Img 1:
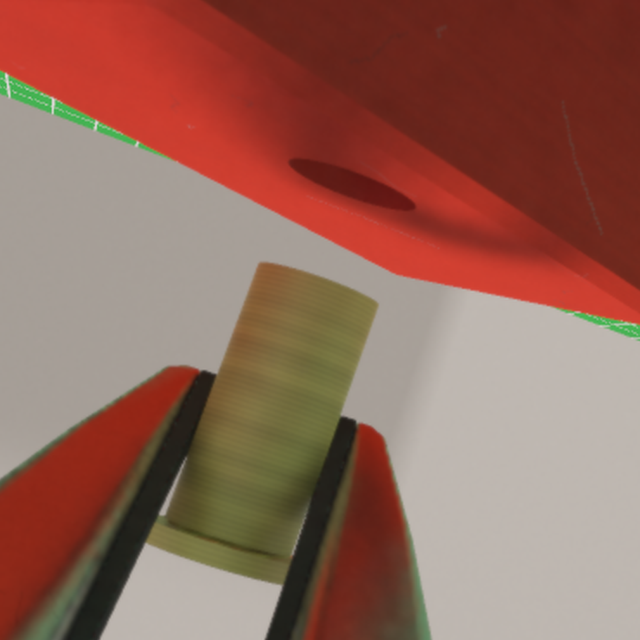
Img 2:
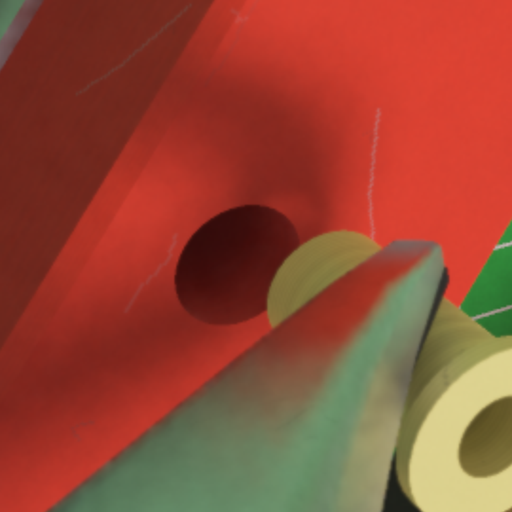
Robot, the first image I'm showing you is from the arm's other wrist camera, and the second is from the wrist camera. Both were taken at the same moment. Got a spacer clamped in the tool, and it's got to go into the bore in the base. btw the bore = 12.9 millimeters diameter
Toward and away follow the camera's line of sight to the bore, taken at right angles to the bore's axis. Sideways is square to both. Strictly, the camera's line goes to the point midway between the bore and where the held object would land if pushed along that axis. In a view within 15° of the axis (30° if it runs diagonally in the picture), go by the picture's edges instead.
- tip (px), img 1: (319, 284)
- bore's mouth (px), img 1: (352, 185)
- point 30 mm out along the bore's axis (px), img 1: (245, 483)
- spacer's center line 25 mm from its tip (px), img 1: (230, 530)
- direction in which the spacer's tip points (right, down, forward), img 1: [0.30, -0.94, 0.18]
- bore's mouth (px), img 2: (239, 265)
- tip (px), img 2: (328, 290)
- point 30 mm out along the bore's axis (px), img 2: (409, 413)
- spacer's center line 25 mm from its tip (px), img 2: (478, 419)
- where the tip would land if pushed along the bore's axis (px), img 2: (277, 248)
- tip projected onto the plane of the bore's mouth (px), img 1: (351, 193)
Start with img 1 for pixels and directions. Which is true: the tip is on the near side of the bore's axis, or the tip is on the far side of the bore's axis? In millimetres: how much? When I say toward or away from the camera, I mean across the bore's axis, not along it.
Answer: far side, 4 mm
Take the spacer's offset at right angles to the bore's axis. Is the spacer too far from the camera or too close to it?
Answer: Too far from the camera, by 4 mm.
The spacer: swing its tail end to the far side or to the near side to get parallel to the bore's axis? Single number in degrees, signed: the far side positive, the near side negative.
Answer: 1
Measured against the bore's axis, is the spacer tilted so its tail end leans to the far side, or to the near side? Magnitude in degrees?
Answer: near side, 1 deg
